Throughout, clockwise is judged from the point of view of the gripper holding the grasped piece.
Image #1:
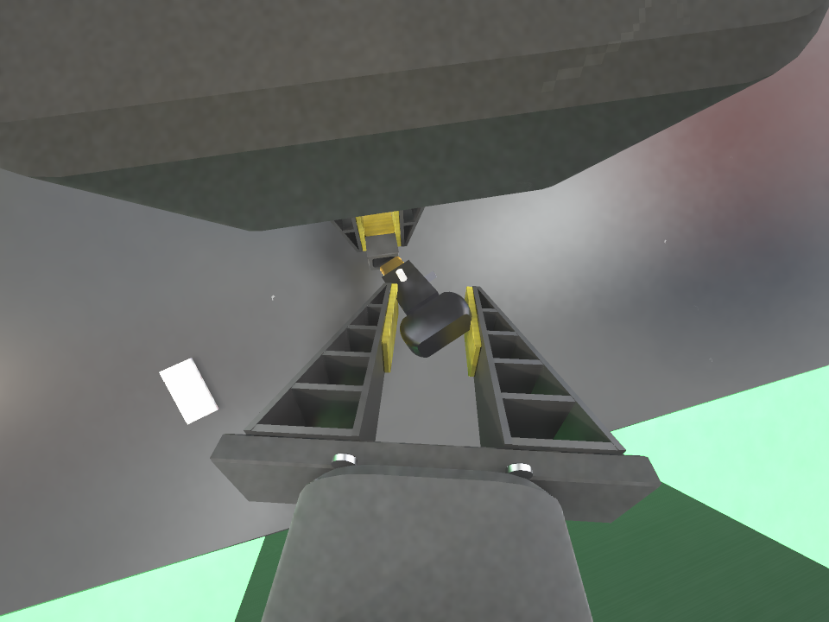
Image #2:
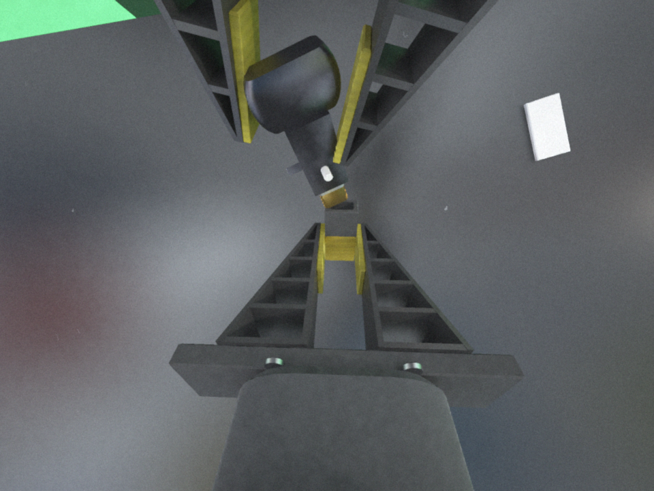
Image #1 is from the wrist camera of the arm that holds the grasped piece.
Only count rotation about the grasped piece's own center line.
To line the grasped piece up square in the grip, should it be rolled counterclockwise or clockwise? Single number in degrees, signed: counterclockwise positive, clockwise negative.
-25.6
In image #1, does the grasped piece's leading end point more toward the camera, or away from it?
away
